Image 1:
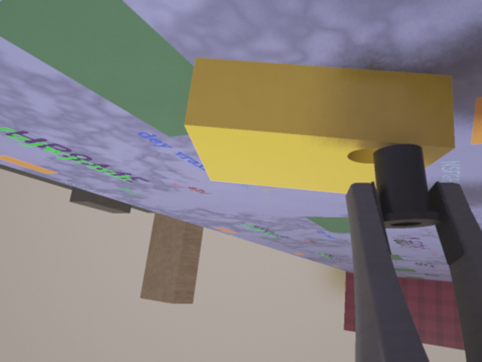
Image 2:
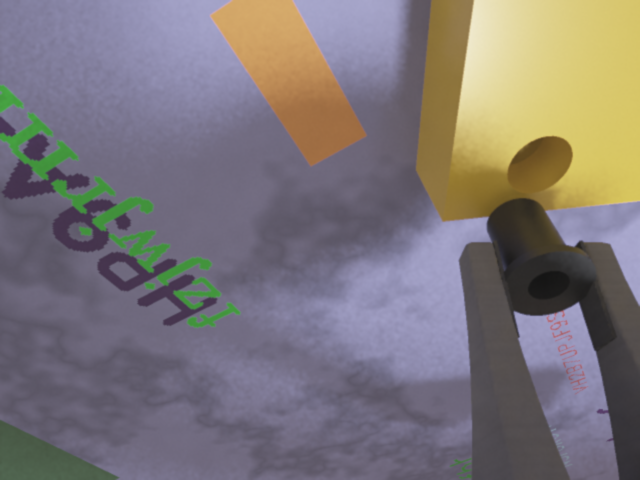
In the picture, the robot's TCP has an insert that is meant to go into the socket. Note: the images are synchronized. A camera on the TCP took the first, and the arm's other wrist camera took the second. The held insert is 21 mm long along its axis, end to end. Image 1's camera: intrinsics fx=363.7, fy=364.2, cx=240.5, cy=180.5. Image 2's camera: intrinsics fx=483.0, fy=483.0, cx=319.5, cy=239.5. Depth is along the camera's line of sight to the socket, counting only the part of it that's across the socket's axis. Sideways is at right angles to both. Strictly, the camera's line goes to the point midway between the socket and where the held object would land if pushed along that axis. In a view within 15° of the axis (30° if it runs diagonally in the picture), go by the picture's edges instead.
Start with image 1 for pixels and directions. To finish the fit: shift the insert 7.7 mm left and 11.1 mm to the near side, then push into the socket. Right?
No. That move goes the wrong way. Tilt the insert's rear end 6° left and 2° to the near side, pivoting on its leading end. Shift the insert 7.7 mm left and 11.1 mm to the far side. Then push it straight in.

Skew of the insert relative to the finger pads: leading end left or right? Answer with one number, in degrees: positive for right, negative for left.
0

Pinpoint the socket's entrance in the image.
(370, 156)

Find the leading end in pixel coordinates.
(397, 152)

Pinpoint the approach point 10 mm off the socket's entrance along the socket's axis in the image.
(369, 185)

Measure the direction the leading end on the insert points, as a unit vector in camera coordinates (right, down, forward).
[0.00, -0.97, 0.26]

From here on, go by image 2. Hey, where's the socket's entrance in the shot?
(539, 165)

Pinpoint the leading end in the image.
(515, 221)

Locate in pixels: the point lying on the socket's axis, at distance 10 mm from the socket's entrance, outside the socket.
(562, 190)

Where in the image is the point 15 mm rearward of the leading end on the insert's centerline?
(538, 265)

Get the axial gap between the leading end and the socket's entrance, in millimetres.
2.8

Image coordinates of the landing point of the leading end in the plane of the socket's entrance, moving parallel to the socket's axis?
(510, 214)

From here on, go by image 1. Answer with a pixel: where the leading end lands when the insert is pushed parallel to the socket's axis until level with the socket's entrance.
(396, 143)
